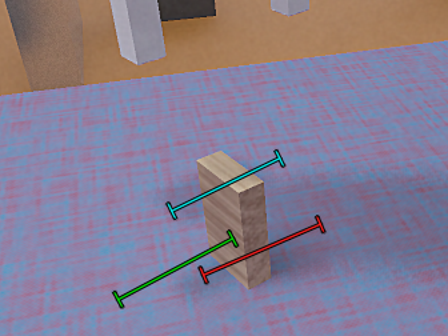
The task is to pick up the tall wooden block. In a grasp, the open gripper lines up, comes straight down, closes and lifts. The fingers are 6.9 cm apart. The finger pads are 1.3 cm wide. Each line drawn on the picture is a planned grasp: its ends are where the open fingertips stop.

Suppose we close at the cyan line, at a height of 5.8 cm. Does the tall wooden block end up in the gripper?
Yes
